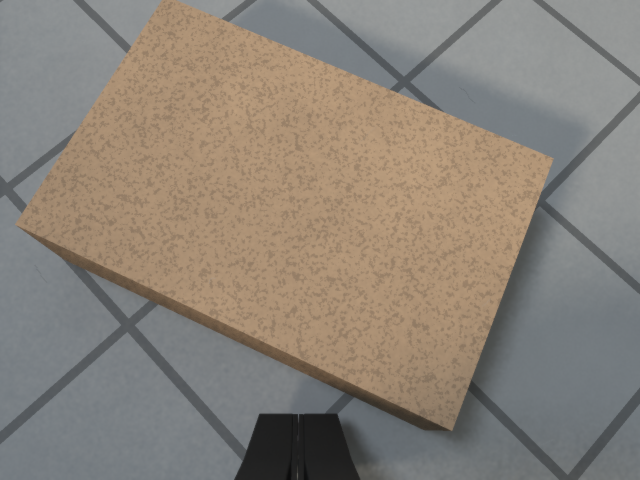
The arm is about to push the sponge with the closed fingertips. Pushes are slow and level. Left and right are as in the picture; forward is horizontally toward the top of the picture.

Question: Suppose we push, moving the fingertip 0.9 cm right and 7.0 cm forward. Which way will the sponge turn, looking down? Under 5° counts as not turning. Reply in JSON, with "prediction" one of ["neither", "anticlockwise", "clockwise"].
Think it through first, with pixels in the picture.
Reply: The push goes from (298, 446) to (331, 181).
In the picture, it goes mostly up.
The center of mass is at (293, 212). Projected to the push's height, it's at (294, 220).
The push's line passes right of the center of mass.
Pushing up, right of the center of mass, turns it counterclockwise.
Answer: {"prediction": "anticlockwise"}
